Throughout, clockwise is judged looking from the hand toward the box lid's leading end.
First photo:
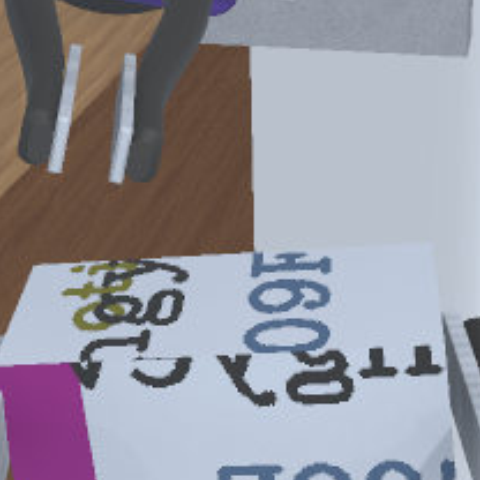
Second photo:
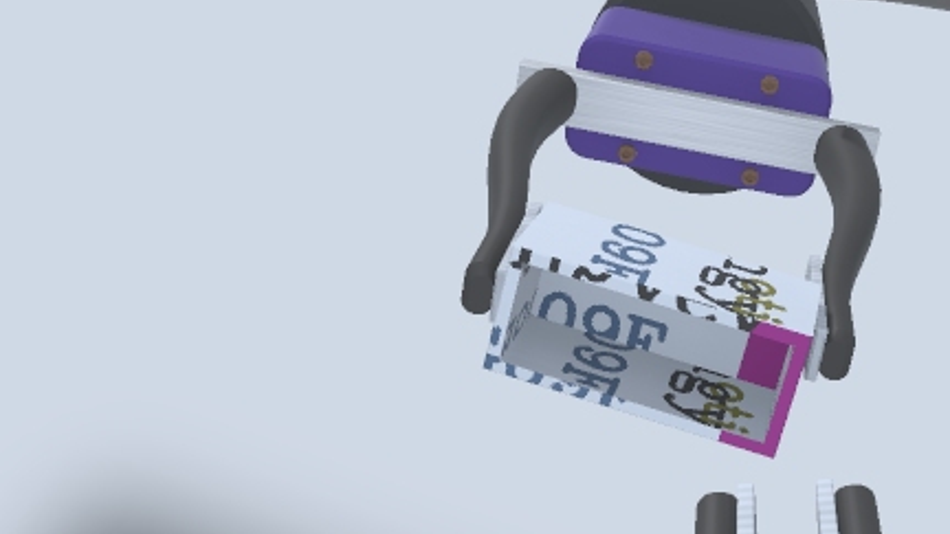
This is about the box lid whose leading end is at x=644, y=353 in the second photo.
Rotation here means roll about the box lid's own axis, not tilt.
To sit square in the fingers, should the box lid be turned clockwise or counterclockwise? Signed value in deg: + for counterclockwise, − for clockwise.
-4
